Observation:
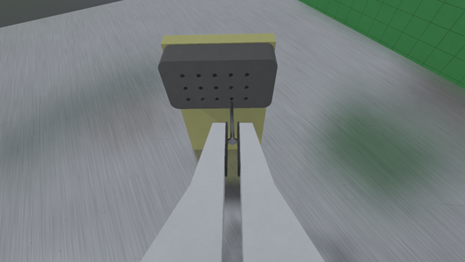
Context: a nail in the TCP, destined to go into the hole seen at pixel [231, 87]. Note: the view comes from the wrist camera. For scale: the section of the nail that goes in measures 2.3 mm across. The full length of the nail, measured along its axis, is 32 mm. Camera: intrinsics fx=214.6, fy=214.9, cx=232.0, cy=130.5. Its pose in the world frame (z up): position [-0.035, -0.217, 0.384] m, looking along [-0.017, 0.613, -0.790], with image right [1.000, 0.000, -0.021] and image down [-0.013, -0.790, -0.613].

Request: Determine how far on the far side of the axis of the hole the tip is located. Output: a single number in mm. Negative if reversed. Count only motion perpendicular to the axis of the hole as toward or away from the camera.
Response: 4.1

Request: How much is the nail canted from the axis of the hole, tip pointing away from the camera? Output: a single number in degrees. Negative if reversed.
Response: 2

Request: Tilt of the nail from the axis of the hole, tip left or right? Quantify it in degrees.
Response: Left, 1°

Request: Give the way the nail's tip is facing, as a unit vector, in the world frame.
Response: [-0.02, 1.00, -0.04]

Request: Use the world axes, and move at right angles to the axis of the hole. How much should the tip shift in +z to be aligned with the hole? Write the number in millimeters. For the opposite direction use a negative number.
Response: 4.1

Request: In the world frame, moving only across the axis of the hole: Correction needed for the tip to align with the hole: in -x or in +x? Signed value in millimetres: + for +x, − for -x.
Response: 0.0

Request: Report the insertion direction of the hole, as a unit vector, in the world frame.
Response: [0.00, 1.00, 0.00]
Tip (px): (231, 100)
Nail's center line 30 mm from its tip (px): (232, 139)
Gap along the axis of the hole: 6.4 mm
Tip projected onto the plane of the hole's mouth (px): (231, 92)
